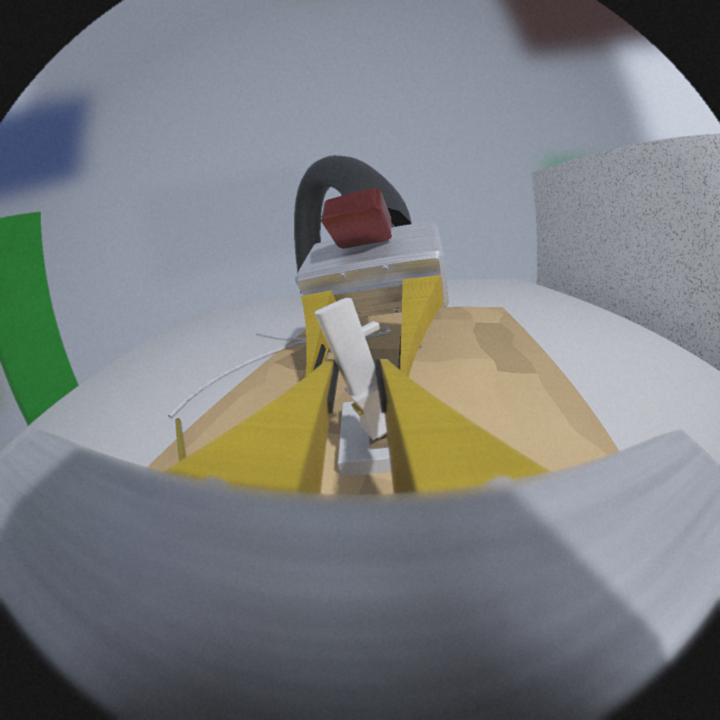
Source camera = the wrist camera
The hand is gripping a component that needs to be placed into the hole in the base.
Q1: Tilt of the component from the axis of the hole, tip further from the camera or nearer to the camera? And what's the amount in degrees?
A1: 2.4° further
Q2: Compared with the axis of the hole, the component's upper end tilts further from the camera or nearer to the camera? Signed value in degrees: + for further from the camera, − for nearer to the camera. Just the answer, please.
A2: -2.4
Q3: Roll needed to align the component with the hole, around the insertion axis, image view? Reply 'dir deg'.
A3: cw 24.9
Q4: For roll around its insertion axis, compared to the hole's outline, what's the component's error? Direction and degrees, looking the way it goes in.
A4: Counterclockwise 24.9°
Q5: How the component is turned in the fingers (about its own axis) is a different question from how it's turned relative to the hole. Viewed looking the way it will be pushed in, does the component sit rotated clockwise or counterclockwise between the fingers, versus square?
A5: counterclockwise
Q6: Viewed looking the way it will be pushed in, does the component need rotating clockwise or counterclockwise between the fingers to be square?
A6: clockwise
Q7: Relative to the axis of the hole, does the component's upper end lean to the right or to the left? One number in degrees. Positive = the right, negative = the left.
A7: -12.5
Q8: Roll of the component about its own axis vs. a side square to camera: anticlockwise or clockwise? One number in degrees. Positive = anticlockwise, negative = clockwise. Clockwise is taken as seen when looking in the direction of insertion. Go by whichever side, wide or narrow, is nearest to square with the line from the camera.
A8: 15.7
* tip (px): x=383, y=434
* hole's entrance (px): x=383, y=437
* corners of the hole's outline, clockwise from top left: x=375, y=436, x=390, y=435, x=390, y=437, x=375, y=439
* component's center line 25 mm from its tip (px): x=367, y=395
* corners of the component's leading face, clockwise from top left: x=377, y=437, x=388, y=430, x=389, y=431, x=378, y=438
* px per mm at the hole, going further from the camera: 1.3
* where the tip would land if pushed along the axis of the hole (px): x=383, y=437
